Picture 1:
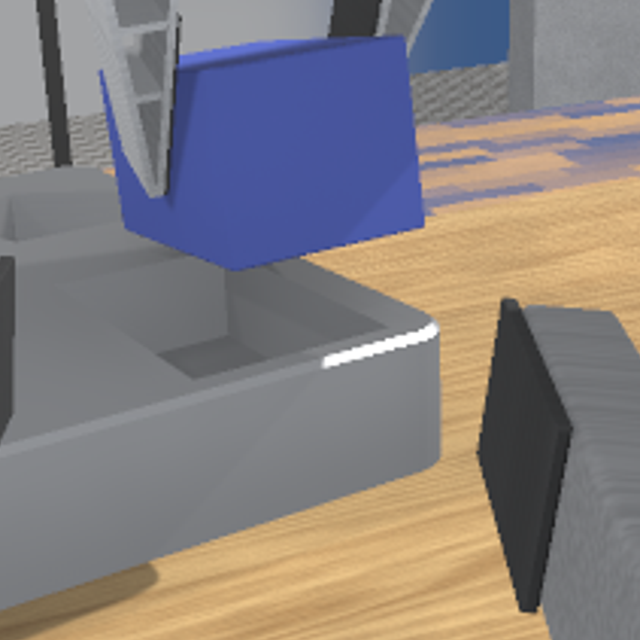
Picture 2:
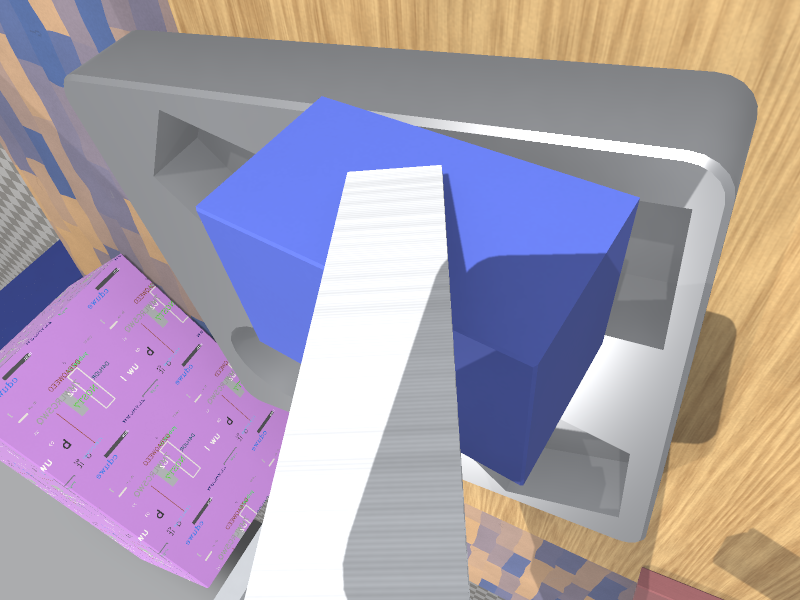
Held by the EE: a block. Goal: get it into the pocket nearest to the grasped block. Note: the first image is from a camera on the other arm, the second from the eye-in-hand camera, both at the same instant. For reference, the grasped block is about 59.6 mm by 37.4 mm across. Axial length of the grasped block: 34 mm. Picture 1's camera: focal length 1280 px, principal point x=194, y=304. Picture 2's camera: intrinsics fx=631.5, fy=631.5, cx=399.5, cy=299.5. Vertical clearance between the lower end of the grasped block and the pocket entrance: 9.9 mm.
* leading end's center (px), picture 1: x=262, y=229
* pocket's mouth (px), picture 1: x=210, y=304
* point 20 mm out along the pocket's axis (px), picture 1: x=202, y=200
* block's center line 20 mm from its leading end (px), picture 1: x=248, y=126
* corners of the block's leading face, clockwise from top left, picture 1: x=127, y=230, x=283, y=196, x=422, y=228, x=234, y=272
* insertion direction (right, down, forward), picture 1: [0.07, 0.94, 0.33]
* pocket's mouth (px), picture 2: x=523, y=255
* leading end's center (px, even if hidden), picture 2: x=465, y=220
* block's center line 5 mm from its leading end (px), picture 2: x=452, y=237
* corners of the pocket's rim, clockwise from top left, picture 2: x=381, y=159, x=692, y=209, x=663, y=350, x=411, y=285
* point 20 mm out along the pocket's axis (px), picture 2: x=487, y=324
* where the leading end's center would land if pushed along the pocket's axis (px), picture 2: x=486, y=188
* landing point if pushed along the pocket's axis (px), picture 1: x=265, y=277
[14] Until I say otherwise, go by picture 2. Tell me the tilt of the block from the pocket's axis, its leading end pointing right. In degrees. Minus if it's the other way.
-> 5.6
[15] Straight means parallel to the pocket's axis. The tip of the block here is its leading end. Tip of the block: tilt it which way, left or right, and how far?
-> 5.6° to the left
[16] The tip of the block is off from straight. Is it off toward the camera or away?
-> toward
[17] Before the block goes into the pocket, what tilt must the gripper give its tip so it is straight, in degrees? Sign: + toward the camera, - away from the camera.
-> -4.2°
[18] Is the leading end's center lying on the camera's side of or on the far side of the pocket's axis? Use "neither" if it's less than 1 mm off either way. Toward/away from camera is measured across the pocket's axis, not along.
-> camera's side
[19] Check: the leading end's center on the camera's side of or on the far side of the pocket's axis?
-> camera's side
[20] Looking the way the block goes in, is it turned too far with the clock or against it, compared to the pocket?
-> With it
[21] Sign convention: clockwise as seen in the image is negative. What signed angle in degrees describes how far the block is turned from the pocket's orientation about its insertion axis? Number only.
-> -5.8
